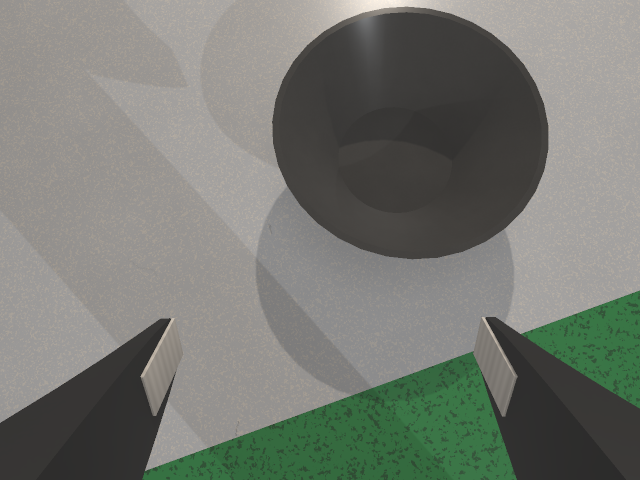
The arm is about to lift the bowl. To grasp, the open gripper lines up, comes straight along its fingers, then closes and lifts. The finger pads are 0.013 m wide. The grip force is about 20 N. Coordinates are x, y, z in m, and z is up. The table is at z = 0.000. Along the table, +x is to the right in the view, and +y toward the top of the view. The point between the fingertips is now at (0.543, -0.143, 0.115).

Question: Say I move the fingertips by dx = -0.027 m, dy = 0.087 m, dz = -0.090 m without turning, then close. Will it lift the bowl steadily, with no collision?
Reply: No

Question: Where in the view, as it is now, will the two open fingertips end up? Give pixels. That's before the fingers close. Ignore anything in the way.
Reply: (203, 168) and (352, 166)

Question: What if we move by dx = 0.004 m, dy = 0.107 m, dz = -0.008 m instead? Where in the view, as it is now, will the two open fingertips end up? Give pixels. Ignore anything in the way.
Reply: (221, 26) and (453, 22)

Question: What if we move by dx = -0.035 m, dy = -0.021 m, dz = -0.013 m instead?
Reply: (74, 407) and (349, 407)

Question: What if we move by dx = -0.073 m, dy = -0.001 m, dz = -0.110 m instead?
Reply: (120, 333) and (268, 332)

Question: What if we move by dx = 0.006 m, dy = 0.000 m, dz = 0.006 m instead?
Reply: (193, 338) and (509, 337)
